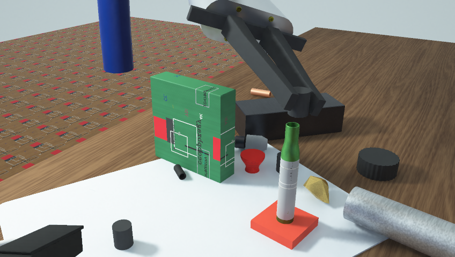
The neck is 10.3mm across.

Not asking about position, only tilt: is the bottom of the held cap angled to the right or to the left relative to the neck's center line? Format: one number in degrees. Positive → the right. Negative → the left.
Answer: -0.4

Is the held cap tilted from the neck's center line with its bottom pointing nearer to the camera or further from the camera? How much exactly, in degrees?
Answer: 0.2° nearer

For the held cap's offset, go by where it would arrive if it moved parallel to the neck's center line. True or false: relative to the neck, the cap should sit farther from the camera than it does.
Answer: True

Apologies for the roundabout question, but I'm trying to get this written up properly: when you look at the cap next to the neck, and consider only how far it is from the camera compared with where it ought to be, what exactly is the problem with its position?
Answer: It's too close to the camera
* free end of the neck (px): [292, 124]
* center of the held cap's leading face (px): [297, 114]
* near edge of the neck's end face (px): [292, 127]
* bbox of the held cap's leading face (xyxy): [287, 110, 308, 118]
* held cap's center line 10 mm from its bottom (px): [299, 101]
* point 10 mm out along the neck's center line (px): [293, 112]
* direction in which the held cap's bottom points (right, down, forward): [-0.01, 0.91, 0.41]

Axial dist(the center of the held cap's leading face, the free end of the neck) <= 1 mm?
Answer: no
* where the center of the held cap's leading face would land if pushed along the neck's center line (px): [296, 128]
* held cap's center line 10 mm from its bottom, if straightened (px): [299, 101]
